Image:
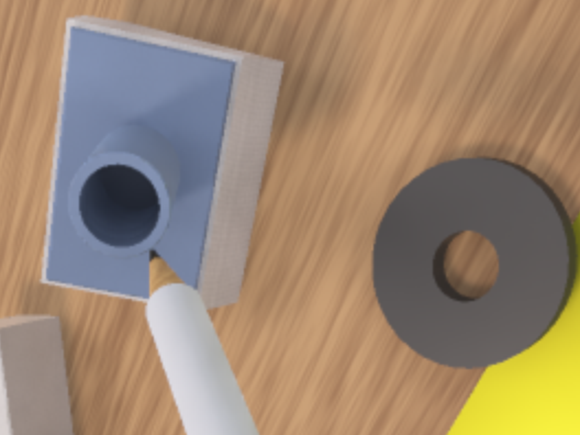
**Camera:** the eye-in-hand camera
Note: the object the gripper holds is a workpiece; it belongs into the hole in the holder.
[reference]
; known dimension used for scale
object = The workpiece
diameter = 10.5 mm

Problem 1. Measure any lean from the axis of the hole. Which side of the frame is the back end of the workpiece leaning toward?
Right
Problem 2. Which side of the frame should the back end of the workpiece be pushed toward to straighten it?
Left
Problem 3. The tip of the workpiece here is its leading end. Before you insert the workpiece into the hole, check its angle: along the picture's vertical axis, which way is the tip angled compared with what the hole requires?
Up
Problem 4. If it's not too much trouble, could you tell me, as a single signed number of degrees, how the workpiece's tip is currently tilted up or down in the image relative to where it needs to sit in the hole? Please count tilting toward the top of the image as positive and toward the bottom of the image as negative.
+16°
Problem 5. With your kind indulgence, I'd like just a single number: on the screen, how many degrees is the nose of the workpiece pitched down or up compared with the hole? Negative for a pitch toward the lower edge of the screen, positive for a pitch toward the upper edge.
+16°
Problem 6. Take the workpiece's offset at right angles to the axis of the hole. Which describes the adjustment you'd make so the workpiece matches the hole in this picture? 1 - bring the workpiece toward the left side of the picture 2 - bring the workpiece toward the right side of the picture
1
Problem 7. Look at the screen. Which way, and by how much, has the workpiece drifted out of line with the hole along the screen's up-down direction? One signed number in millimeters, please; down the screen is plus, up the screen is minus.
+5 mm
